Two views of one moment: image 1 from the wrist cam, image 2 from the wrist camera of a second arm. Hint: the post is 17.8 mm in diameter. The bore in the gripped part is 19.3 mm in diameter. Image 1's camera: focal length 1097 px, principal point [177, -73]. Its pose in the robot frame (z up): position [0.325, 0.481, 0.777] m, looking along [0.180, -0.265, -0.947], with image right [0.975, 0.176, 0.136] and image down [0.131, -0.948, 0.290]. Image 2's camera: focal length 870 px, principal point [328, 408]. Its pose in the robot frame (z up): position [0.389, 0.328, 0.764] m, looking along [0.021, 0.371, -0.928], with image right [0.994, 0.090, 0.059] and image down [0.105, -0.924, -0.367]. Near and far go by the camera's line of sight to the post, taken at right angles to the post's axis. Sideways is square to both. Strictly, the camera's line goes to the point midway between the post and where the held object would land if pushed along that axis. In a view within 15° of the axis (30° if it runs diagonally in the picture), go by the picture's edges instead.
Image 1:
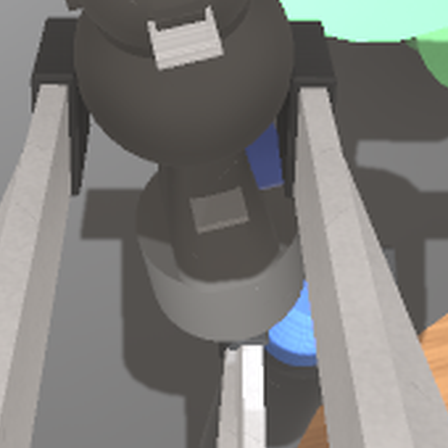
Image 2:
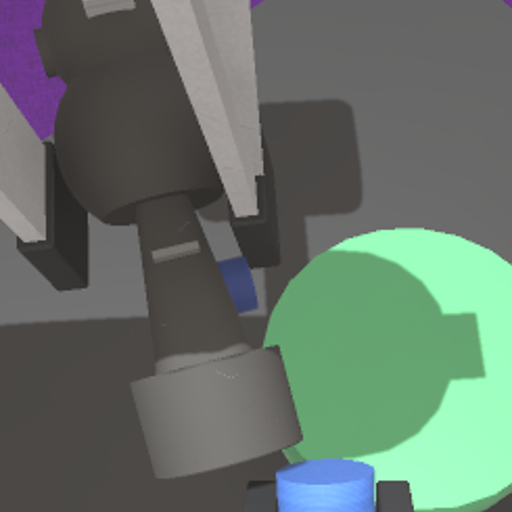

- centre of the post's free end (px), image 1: [319, 269]
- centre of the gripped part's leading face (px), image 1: [228, 268]
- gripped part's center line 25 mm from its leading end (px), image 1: [211, 185]
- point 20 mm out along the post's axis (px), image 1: [341, 218]
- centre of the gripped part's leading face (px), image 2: [230, 458]
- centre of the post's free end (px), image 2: [325, 471]
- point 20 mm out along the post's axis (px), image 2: [321, 361]
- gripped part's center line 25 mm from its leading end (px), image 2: [193, 322]
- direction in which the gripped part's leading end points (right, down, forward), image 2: [0.25, 0.97, 0.06]
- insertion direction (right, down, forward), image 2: [0.04, 0.98, 0.19]
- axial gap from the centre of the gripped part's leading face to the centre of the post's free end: 3.4 mm
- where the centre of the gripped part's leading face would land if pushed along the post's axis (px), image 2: [231, 476]
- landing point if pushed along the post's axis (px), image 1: [226, 276]

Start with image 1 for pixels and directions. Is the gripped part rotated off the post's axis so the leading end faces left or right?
right

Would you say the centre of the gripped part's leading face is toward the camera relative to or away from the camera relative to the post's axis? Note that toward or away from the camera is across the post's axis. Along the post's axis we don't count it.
toward

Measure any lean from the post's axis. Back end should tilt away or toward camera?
toward

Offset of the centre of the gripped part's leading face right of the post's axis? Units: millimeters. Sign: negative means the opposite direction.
-15.0

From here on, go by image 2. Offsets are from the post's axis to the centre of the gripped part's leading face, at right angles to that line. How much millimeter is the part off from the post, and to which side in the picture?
16.9 mm to the left
